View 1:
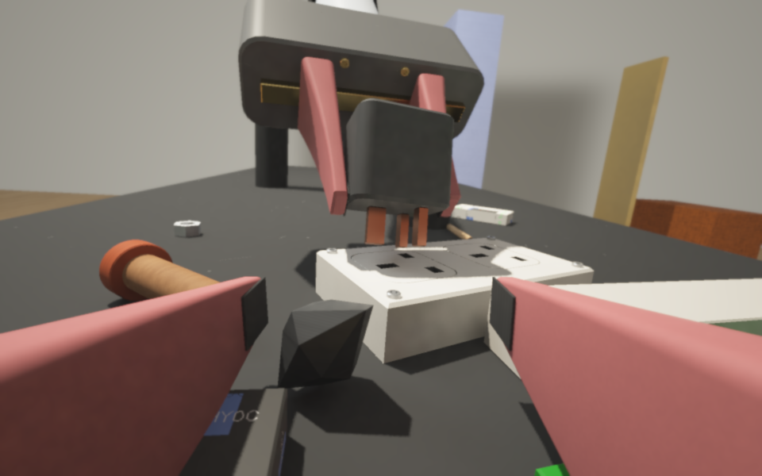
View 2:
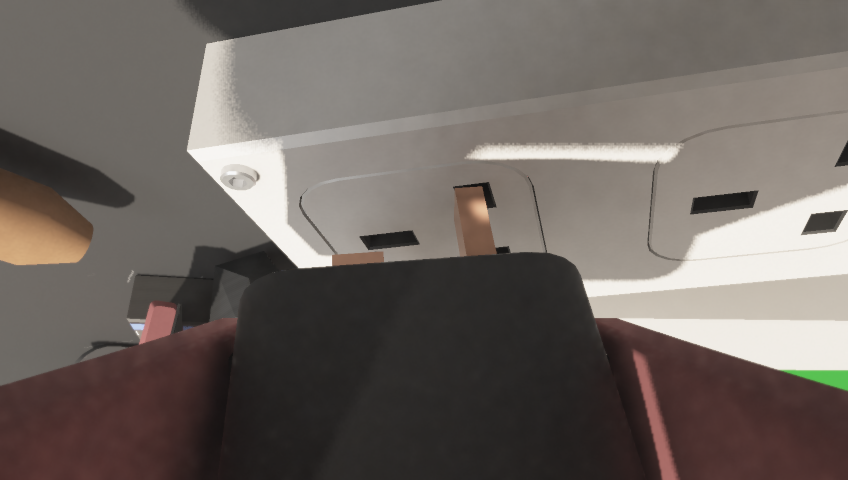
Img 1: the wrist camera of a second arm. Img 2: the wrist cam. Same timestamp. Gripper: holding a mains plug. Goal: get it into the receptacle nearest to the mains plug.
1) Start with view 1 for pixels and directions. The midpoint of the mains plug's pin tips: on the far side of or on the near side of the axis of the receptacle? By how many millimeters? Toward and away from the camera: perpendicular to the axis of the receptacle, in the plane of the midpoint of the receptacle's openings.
far side, 4.5 mm
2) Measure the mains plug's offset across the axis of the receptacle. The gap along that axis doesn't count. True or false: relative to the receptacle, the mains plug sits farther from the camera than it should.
True
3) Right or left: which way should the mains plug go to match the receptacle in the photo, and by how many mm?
Right, 6.1 mm
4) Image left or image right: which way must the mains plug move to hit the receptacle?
Image right
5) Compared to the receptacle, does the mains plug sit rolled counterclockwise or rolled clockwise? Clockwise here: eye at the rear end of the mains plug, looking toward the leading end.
clockwise
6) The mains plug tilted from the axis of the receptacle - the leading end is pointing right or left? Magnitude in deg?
right, 1 degree
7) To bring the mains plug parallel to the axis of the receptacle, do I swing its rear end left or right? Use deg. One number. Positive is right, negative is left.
1
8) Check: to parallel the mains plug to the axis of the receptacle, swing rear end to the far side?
no
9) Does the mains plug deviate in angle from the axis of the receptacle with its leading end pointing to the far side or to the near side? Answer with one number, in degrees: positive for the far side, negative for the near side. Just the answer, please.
-18
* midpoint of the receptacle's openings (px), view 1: (402, 264)
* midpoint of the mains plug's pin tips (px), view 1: (389, 245)
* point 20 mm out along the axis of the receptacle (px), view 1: (405, 220)
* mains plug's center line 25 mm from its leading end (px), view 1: (393, 191)
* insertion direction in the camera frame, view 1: [-0.07, 0.97, 0.23]
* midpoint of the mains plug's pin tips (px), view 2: (405, 256)
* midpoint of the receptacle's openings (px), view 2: (431, 235)
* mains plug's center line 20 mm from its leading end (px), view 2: (415, 360)
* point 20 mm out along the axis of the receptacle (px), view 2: (432, 347)
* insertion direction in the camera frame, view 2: [0.00, -0.89, 0.46]
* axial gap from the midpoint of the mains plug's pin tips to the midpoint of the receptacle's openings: 6.9 mm
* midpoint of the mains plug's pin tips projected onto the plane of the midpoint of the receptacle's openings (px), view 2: (406, 218)
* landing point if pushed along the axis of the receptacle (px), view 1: (388, 260)
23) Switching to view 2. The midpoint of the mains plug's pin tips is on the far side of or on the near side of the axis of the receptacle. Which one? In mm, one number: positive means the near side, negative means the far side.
6.2
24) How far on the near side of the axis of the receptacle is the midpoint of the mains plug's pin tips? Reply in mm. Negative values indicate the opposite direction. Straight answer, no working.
6.2
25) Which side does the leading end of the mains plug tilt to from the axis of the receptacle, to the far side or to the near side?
far side
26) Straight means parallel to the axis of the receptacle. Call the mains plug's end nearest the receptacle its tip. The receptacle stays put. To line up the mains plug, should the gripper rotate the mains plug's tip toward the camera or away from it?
Rotate the tip 17° toward the camera.
